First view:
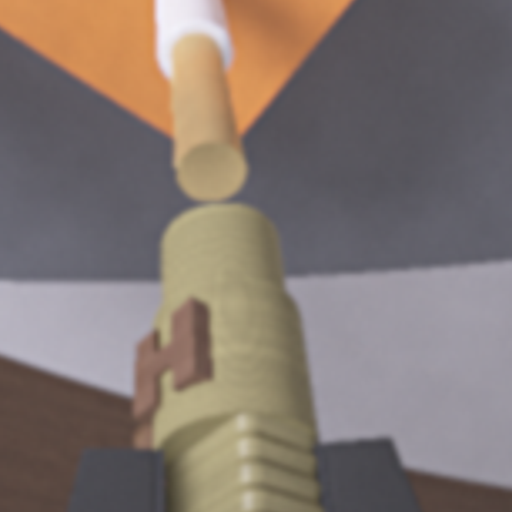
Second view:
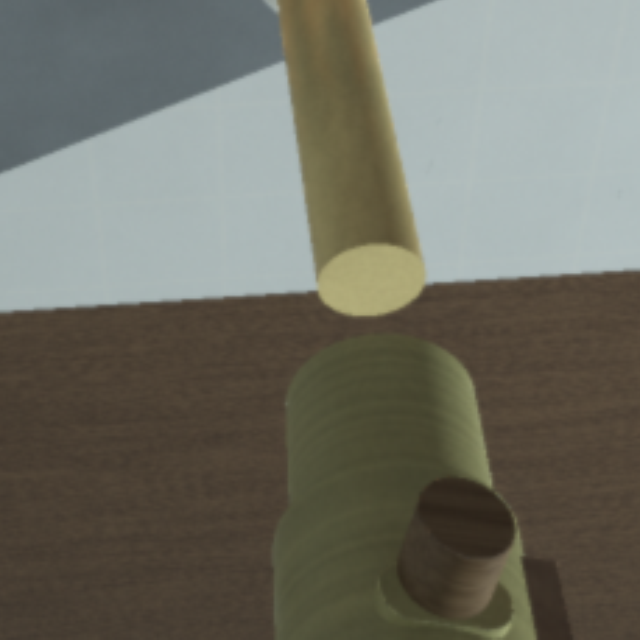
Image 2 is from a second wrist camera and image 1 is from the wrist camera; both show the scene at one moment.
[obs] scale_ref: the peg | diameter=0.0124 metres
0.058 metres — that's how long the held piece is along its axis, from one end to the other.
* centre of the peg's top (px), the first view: (211, 172)
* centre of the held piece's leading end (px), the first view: (220, 244)
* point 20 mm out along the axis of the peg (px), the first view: (219, 233)
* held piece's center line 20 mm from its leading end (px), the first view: (228, 338)
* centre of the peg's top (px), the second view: (371, 281)
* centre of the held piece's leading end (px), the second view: (380, 402)
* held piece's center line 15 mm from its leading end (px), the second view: (393, 524)
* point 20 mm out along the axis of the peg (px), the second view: (399, 436)
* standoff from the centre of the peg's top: 1.8 cm
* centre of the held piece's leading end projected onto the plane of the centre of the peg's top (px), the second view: (356, 264)
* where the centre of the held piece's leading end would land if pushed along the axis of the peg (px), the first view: (213, 189)
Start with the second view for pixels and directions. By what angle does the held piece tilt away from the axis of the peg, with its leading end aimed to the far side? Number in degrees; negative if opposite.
10
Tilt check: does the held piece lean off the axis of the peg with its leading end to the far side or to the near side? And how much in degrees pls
10° to the far side
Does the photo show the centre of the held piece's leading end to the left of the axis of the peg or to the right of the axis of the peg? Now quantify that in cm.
0.1 cm left
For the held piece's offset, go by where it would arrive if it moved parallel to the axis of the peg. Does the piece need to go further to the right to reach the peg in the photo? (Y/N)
Y
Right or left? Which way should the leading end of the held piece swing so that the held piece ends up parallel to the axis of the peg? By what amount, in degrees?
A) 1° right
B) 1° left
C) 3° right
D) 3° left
D
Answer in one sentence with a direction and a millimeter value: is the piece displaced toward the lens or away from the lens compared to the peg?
It is displaced 3 mm toward the lens.
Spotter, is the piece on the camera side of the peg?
Yes
